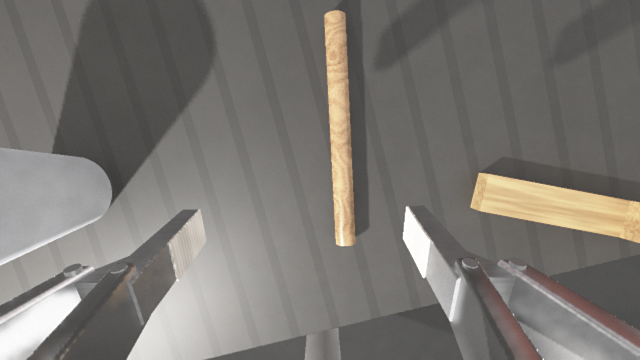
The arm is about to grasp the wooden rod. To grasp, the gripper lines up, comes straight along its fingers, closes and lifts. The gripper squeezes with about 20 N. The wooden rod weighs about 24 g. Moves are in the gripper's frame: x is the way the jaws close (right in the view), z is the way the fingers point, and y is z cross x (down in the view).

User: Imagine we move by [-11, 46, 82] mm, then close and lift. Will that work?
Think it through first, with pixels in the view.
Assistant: Open fingertips: [240, 223] and [358, 221]
Their height above the table: 9 mm
Way in: clear.
The fingers overlap it by 10 mm from their tips.
Width at the pads: 17 mm
Once gripped, the pads press on it about 15° from head-on.
Weight: about 24 g
Center of mass: [340, 134]
The pads can hold that.
Answer: Yes.

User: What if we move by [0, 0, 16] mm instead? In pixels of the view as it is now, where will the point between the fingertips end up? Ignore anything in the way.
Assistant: [305, 209]

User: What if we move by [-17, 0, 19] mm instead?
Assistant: [275, 207]

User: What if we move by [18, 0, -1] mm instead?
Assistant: [341, 224]

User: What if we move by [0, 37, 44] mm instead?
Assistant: [309, 238]
